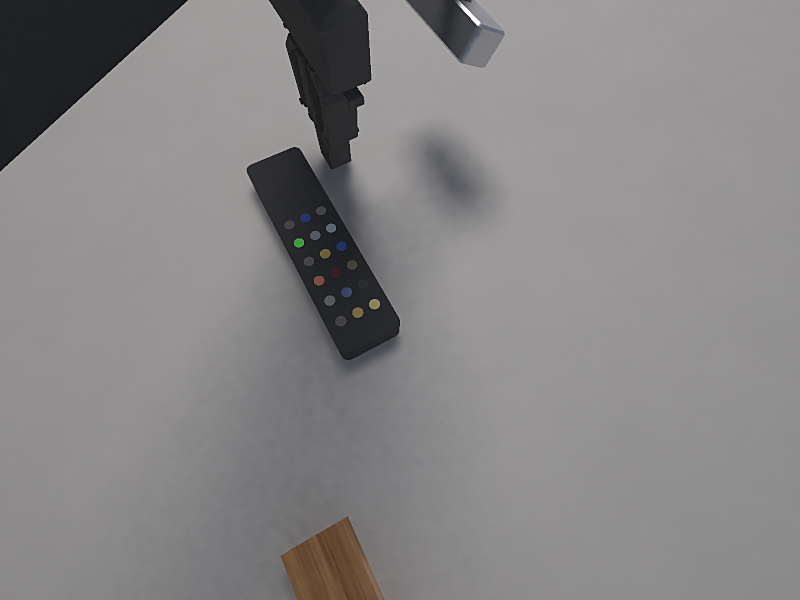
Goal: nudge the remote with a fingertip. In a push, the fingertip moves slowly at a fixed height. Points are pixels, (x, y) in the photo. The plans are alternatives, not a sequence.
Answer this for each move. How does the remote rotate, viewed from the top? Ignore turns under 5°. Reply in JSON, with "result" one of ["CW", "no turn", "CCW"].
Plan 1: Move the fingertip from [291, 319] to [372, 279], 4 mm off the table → {"result": "CCW"}
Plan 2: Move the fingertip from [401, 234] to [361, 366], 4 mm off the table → {"result": "CW"}
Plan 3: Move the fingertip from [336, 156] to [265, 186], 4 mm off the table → {"result": "CCW"}
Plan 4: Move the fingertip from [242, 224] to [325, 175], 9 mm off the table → {"result": "CW"}
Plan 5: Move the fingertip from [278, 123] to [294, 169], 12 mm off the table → {"result": "no turn"}
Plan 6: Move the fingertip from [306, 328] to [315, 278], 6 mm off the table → {"result": "CCW"}
